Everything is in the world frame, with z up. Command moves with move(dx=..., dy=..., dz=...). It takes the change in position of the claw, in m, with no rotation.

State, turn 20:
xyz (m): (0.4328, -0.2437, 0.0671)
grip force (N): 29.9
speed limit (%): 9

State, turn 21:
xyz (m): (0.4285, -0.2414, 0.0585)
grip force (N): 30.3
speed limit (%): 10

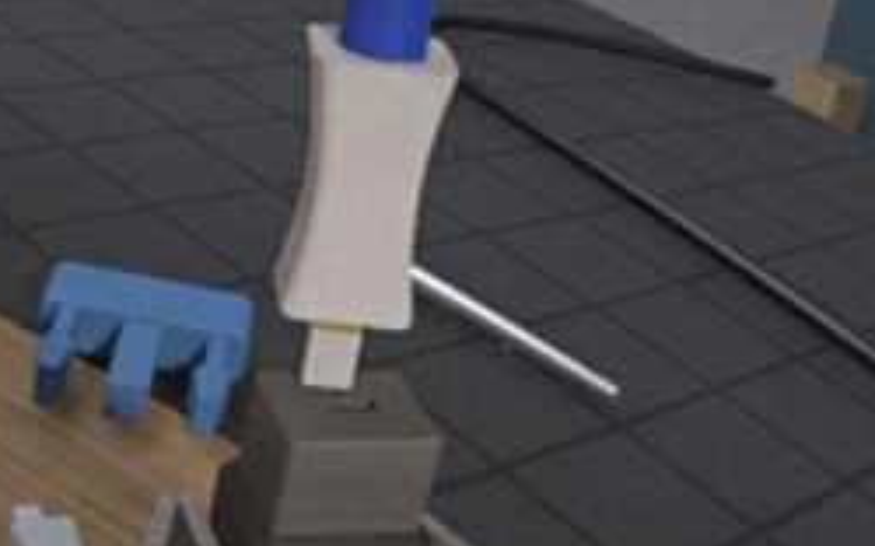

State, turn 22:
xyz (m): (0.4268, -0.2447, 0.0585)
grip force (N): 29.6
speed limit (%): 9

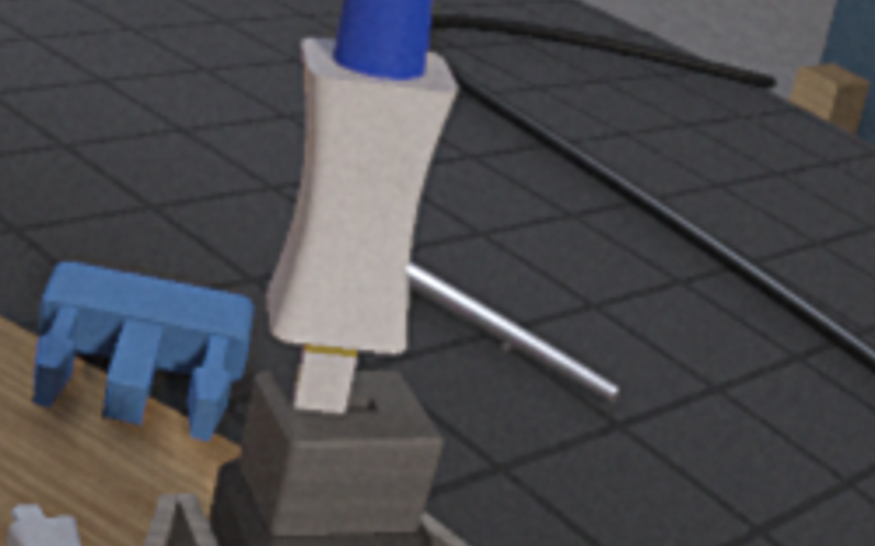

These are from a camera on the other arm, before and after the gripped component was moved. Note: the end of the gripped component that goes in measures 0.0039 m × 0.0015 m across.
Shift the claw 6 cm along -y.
move(dx=0.0000, dy=-0.0600, dz=0.0000)
